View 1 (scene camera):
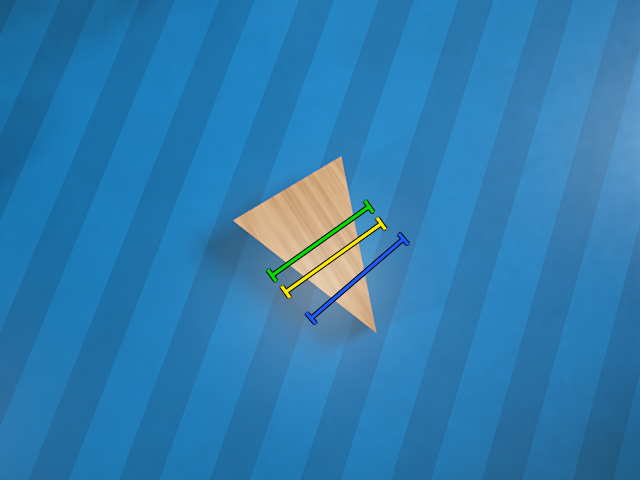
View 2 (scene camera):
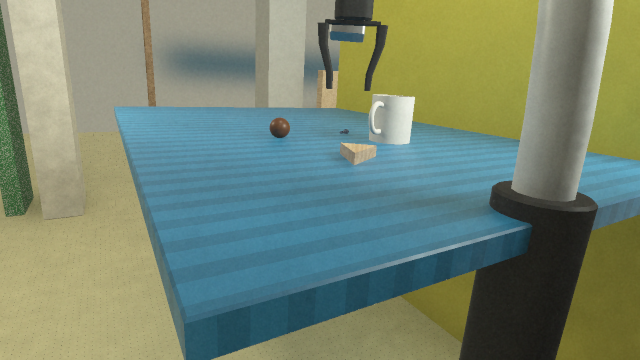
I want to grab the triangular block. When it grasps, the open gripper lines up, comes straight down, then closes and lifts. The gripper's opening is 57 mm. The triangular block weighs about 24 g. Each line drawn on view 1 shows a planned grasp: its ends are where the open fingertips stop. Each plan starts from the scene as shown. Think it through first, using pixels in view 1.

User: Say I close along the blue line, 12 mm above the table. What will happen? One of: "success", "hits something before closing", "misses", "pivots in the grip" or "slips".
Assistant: Open fingertips: [311, 318] and [403, 239]
Way in: clear.
The fingers overlap it by 6 mm from their tips.
Width at the pads: 23 mm
Once gripped, the pads press on it about 20° from head-on.
Weight: about 24 g
Center of mass: [316, 237], 27 mm horizontally from the middle of where it's gripped
The pads can hold that.
Answer: success

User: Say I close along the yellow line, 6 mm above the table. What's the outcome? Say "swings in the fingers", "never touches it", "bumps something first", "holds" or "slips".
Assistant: Open fingertips: [285, 291] and [381, 223]
Way in: clear.
The fingers overlap it by 12 mm from their tips.
Width at the pads: 35 mm
Once gripped, the pads press on it about 20° from head-on.
Weight: about 24 g
Center of mass: [316, 237], 12 mm horizontally from the middle of where it's gripped
The pads can hold that.
Answer: holds
